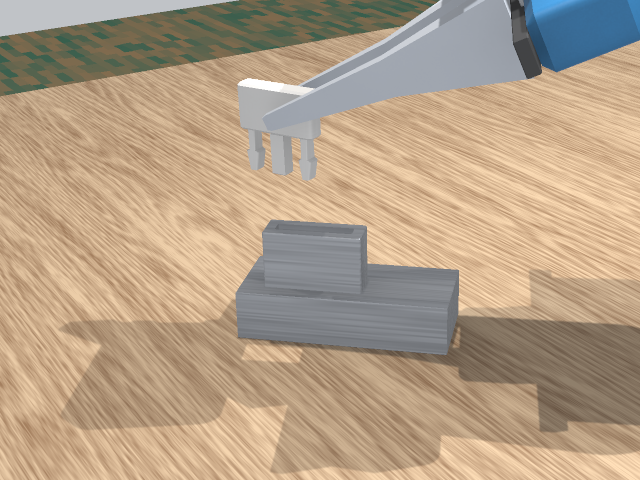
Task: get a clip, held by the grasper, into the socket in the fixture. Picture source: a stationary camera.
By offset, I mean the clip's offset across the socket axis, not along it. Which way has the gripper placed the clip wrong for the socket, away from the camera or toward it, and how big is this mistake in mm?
Away from the camera, 4 mm.
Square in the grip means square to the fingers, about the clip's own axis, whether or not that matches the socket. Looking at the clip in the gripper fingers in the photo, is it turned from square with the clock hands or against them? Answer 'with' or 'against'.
with
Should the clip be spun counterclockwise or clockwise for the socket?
Counterclockwise
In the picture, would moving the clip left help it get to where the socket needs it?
No
